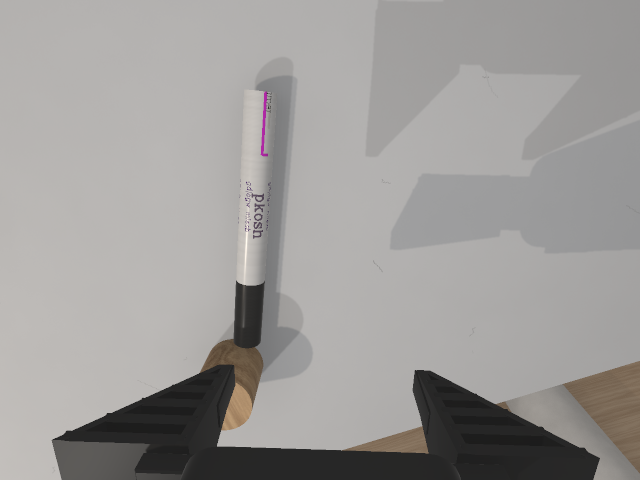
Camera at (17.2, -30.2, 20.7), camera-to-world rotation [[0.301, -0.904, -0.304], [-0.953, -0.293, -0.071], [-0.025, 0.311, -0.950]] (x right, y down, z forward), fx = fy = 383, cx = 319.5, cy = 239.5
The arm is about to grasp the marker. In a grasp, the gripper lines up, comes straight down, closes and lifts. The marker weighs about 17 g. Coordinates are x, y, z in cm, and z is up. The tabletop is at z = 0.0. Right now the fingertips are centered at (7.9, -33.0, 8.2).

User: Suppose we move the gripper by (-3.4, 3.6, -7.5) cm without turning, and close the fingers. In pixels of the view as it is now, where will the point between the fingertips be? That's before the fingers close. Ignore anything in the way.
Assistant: (250, 323)

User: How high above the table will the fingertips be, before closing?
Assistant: 0.7 cm

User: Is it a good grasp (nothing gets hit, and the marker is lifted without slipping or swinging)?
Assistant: Yes

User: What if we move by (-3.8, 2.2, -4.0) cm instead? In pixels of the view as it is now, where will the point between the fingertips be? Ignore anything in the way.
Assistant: (262, 373)

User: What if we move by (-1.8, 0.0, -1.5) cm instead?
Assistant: (312, 387)

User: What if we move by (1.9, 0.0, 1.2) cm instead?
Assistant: (340, 355)

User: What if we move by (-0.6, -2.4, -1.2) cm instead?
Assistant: (372, 386)
